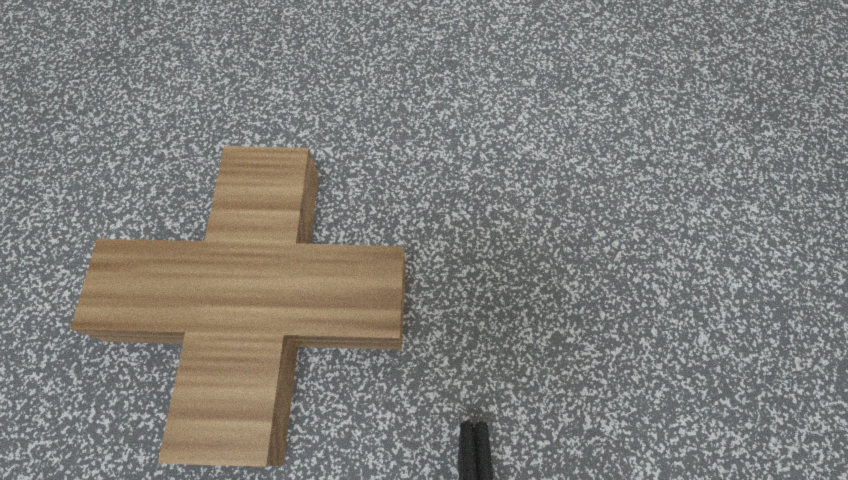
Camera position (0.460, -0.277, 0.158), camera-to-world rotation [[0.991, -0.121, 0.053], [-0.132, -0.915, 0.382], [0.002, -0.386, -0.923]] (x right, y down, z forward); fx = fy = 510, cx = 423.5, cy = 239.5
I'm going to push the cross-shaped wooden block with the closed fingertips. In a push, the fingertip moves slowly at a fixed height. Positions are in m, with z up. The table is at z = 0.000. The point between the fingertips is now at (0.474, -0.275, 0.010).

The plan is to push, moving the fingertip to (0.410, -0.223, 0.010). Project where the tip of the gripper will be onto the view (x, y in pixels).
(235, 286)

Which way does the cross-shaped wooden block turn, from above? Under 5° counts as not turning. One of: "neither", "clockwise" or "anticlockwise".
neither
